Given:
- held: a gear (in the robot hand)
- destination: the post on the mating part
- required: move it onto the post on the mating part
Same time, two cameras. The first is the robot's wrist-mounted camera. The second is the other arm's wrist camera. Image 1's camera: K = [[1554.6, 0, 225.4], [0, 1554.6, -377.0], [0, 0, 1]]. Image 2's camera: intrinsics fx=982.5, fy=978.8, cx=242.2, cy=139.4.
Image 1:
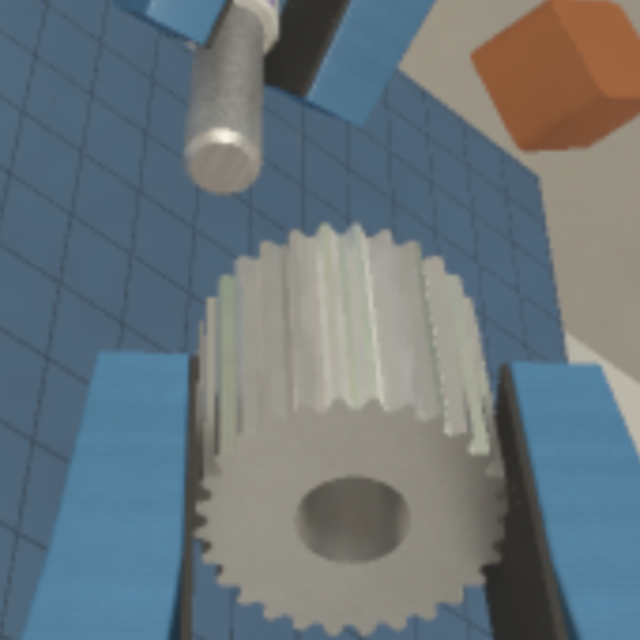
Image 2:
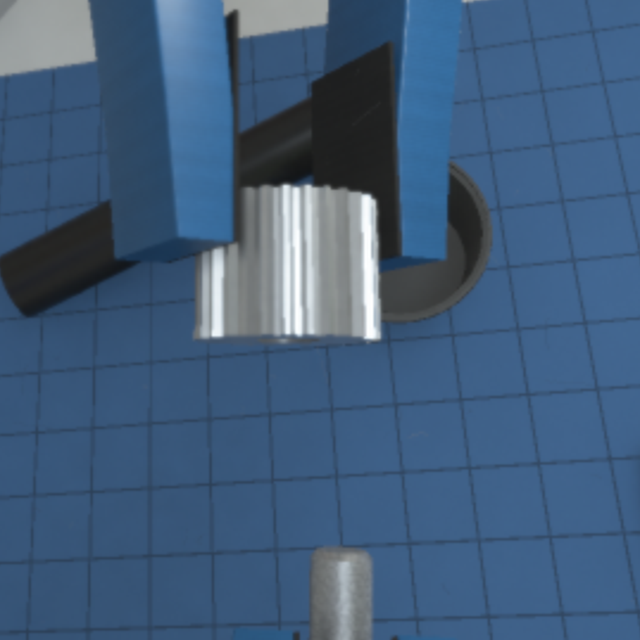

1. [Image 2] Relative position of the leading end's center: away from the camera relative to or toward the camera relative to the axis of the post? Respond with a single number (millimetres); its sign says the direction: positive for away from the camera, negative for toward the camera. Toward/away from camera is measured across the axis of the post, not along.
-9.2

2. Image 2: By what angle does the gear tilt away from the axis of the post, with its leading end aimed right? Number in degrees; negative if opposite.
2

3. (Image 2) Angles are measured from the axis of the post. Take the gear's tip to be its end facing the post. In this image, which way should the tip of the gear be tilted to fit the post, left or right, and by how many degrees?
Left, 2 degrees
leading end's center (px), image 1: (337, 337)
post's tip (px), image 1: (221, 168)
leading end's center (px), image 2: (287, 340)
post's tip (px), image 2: (341, 550)
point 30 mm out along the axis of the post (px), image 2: (343, 323)
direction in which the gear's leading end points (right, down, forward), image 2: [0.00, 0.97, -0.26]
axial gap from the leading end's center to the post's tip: 26.7 mm
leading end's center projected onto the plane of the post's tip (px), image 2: (282, 556)
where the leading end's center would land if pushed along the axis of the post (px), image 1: (330, 143)
